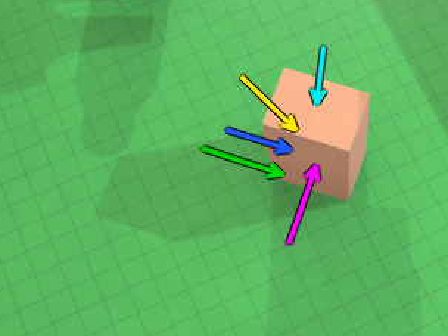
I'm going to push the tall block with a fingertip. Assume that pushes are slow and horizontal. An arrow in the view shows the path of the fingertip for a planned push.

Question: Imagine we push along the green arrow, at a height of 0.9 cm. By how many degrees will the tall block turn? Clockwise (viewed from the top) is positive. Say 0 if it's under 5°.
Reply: -17
